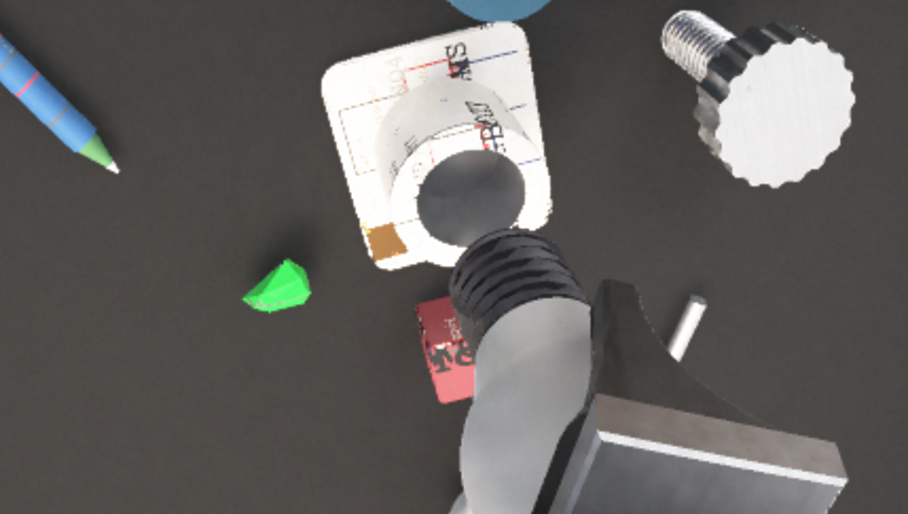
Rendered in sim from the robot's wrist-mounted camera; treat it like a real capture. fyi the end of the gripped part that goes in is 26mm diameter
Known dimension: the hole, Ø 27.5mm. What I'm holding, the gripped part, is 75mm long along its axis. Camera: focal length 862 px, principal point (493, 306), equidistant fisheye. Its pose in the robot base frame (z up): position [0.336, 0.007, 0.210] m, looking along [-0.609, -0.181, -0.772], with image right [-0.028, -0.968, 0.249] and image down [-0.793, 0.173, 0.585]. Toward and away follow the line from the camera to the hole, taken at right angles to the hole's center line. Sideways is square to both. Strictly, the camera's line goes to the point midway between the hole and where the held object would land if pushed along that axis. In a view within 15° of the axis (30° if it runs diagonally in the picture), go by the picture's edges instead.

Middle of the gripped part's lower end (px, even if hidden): (506, 276)
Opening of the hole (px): (472, 199)
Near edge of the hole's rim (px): (451, 154)
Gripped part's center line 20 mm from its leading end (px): (533, 334)
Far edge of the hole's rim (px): (491, 241)
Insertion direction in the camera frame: [-0.25, -0.58, 0.77]
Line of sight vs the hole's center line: 32 degrees
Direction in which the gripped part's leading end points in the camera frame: [-0.25, -0.58, 0.77]
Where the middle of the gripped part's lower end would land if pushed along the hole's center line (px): (469, 199)
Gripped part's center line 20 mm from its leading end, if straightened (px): (533, 334)

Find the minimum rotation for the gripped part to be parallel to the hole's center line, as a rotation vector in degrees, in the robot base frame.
[0, 0, 0]

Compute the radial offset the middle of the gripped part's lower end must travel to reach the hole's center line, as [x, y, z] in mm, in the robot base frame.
[-0.2, -0.6, 0.0]

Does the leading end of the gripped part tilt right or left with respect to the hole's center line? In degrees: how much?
0 degrees

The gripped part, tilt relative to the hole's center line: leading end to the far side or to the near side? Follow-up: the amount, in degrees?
0 degrees
